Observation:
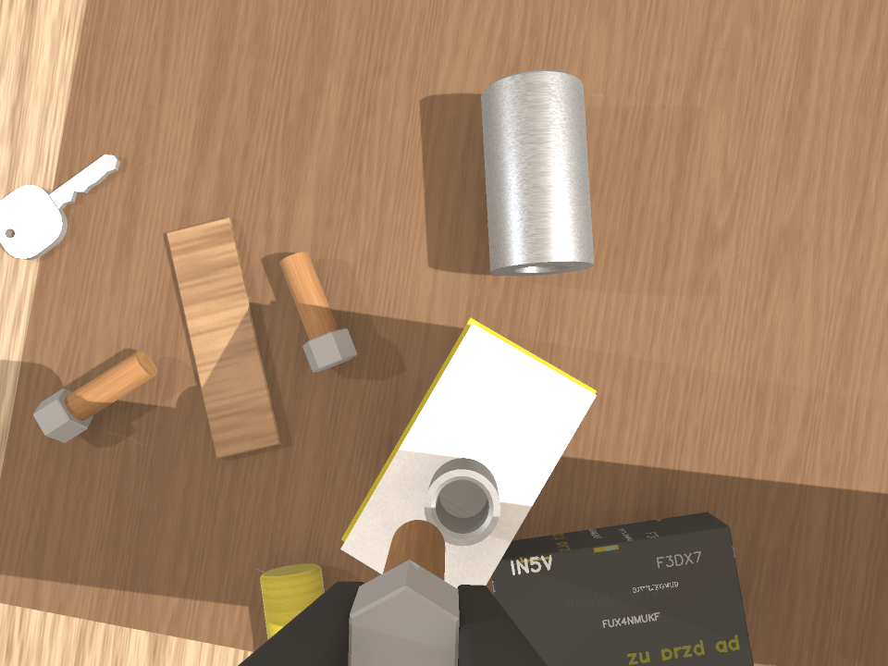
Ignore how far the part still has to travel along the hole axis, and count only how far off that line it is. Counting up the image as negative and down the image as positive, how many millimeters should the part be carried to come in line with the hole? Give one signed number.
-7 mm
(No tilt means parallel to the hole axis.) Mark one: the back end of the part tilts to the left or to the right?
right
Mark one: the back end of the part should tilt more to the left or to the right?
left
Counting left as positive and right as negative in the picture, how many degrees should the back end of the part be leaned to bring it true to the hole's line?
2°
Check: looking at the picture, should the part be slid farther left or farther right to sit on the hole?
Farther right
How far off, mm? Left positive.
10 mm
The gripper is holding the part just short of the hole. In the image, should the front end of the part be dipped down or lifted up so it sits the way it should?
down
